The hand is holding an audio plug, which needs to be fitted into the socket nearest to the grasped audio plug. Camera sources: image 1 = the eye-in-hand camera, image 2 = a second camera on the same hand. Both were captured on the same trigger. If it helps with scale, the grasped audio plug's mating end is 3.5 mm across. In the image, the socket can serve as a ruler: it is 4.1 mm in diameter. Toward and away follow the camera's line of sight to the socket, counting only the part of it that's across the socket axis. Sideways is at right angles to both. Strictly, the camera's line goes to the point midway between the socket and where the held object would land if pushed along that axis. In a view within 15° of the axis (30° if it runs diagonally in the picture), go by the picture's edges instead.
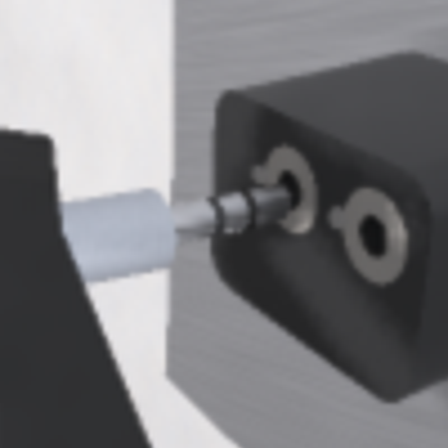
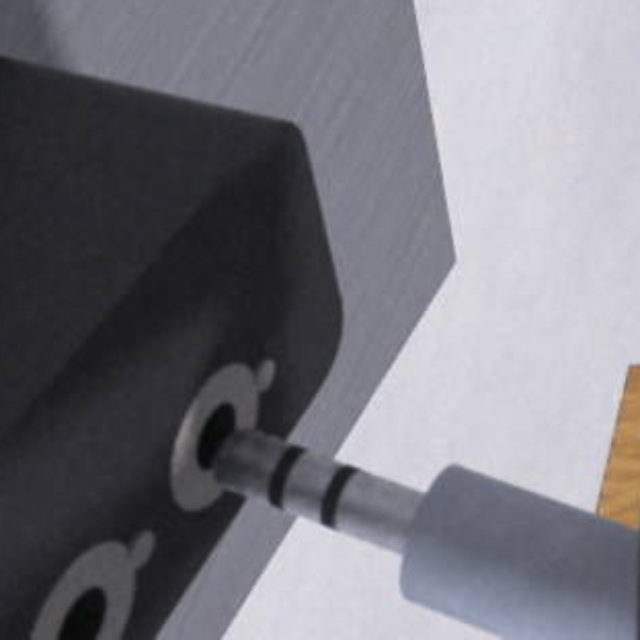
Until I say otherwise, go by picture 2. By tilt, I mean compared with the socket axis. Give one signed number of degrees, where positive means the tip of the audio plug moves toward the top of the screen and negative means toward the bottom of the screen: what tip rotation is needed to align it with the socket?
-3

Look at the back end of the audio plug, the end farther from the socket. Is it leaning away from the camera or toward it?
Away

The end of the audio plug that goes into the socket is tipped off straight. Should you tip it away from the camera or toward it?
away

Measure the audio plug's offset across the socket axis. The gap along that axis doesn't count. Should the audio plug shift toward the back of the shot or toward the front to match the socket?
Toward the back

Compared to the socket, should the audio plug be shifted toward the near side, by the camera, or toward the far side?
Toward the far side, 0.9 mm.

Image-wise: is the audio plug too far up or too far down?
Too far down
